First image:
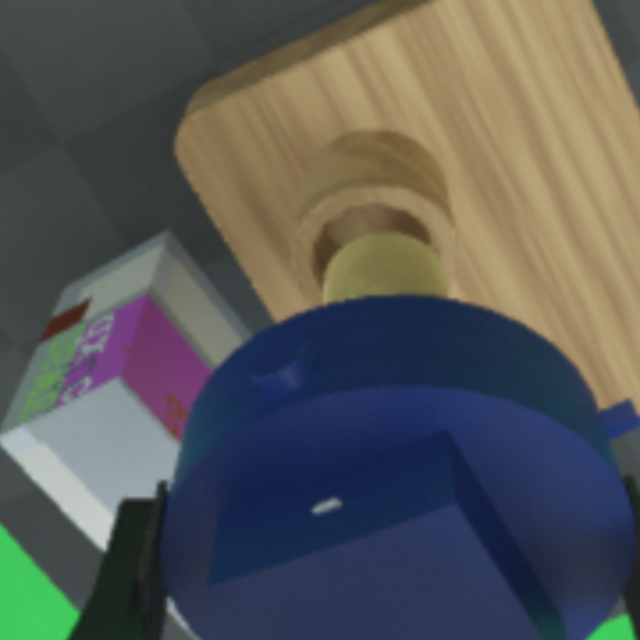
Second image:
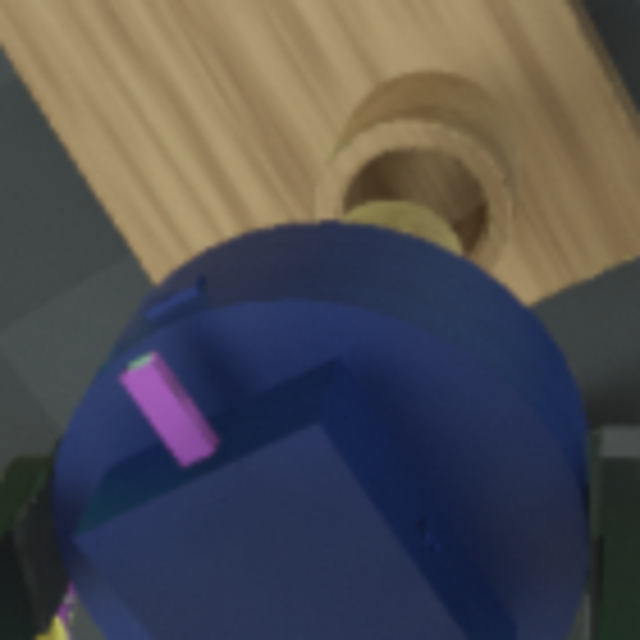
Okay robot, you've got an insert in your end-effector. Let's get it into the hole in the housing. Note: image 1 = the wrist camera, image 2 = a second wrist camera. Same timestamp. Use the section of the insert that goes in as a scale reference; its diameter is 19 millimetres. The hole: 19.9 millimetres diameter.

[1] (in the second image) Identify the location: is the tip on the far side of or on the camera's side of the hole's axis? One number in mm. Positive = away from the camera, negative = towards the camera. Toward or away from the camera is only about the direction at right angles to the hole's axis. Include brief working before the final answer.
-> The second image: tip at (394, 264), hole at (412, 217)
The first image: tip at (385, 282), hole at (375, 260)
Let g be the gap along the axis, d the offset away from the second image's camera, and s the offset to the right in the second image
s ≈ -0.5 mm
In the second image it looks 6.6 mm out along the axis: 0.4 g + 0.92 d = 6.6
In the first image it looks 3.6 mm out along the axis: 0.49 g - 0.82 d - 0.3 s = 3.6
Solving: g = 11.0 mm, d = 2.4 mm
Answer: 2.4
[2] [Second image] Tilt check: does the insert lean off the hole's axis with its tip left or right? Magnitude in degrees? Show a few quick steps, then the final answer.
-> Tip at (394, 264)
50 mm back along its center line: (335, 469)
If it were straight, that would be at (335, 469)
The difference has a component of 0.0 px left
At about 9.84 px/mm, that's 0.0 / 9.84 = 0.0 mm
Its back end leans asin(0.0 / 50) = 0° that way
Answer: 0°
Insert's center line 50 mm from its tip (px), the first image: (395, 492)
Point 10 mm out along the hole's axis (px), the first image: (377, 291)
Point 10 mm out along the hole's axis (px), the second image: (403, 246)
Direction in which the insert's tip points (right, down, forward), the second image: [-0.03, -0.53, 0.85]
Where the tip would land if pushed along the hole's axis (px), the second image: (403, 231)
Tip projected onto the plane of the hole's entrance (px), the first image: (383, 249)
